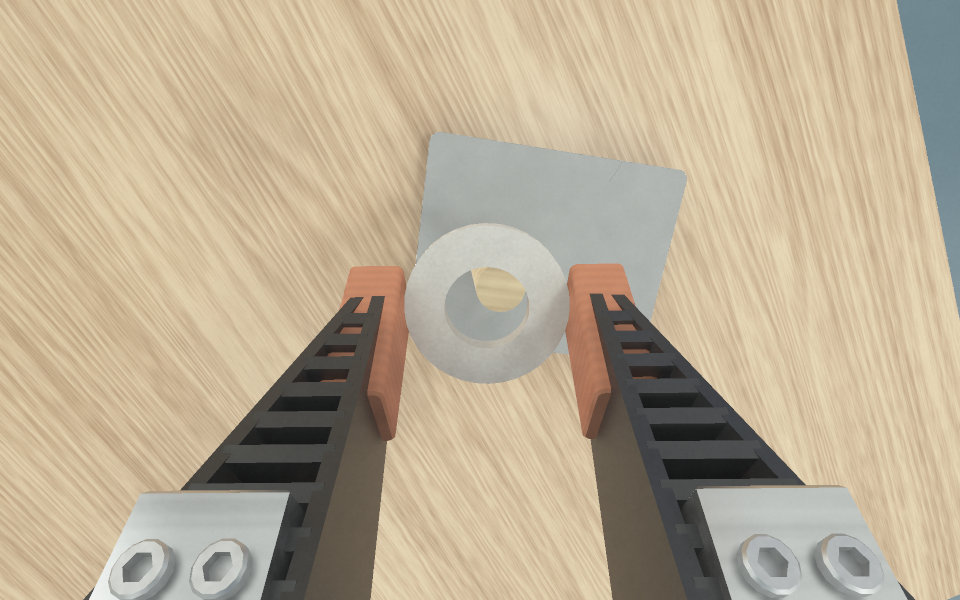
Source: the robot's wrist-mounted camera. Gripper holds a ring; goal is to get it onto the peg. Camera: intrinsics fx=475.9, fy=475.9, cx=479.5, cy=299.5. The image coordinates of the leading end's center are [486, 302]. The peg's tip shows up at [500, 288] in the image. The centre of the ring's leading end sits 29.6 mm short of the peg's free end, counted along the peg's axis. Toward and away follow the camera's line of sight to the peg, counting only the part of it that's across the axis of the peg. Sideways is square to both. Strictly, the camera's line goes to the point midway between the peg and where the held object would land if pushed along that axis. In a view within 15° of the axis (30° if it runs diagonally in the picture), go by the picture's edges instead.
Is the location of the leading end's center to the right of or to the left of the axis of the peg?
Left
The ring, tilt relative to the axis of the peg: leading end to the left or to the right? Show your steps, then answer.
Leading end at [486, 302]
10 mm back along its center line: [487, 318]
If it were straight, that would be at [491, 318]
The difference has a component of 3.6 px to the left
At about 5.2 px/mm, that's 3.6 / 5.2 = 0.7 mm
Its rear end leans asin(0.7 / 10) = 4° that way, so its leading end points to the right
Final answer: Right
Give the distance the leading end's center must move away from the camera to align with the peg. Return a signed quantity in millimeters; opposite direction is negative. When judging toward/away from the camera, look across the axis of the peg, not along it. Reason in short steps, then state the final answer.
Leading end at [486, 302], peg at [500, 288]
Gap along the axis ≈ 29.6 mm
Pushed straight on, it lands at [477, 271]
Its miss has a component of 24.3 px nearer to the camera
Scale that way ≈ 3.53 px/mm
Offset = 24.3 / 3.53 = 6.9 mm
Final answer: 6.9
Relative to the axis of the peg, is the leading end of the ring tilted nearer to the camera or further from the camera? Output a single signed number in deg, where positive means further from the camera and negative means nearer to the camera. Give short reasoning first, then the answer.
If it were straight, the ring would be seen about 18° from end-on
It's seen about 17° from end-on
Its rear end leans 18 - 17 = 1° nearer to the camera, so its leading end points further from the camera
Final answer: 1
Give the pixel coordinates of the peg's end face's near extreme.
[492, 265]
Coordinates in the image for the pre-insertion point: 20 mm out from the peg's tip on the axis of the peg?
[510, 310]
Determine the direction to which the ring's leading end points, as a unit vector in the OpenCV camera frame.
[0.00, -0.29, 0.96]
